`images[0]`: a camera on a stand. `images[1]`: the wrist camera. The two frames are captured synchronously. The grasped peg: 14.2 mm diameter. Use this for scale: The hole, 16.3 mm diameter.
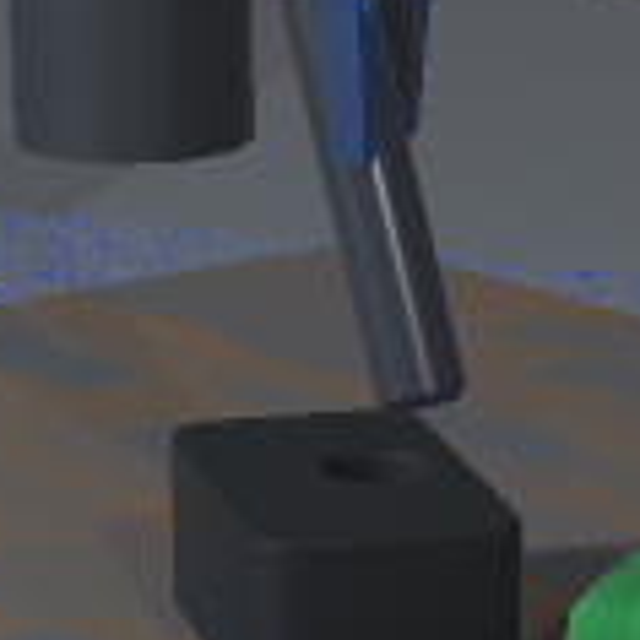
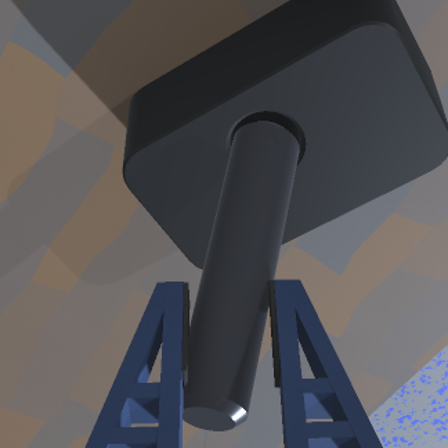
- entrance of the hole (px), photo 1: x=374, y=466
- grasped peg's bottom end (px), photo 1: x=425, y=407
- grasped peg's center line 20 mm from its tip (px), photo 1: x=394, y=278
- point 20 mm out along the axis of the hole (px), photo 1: x=374, y=337
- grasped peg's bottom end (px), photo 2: x=268, y=138
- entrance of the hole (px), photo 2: x=265, y=145
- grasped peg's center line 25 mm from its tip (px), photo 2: x=247, y=234
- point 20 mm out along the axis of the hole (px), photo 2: x=270, y=197
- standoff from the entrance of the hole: 9.7 mm
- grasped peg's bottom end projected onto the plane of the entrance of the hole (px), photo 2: x=266, y=114
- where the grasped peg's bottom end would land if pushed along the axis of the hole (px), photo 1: x=425, y=470
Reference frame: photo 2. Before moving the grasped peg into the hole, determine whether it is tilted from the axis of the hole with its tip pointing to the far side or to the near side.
near side
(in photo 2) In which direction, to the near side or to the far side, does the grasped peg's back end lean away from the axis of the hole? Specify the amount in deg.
17° to the far side
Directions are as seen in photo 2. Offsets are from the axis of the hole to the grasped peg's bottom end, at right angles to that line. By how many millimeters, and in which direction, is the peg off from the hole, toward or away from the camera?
8.0 mm toward the camera
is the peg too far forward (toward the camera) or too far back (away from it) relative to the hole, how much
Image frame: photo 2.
too far forward, 8.0 mm
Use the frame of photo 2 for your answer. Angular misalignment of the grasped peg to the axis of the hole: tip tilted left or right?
right
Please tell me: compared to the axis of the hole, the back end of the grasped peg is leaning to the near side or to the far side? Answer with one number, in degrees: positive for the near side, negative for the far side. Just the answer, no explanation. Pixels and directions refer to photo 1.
-17
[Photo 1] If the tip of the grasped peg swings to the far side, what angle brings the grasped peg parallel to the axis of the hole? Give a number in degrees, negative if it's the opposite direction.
17
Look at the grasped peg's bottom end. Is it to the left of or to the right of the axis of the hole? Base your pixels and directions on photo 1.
right
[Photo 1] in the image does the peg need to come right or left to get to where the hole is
left
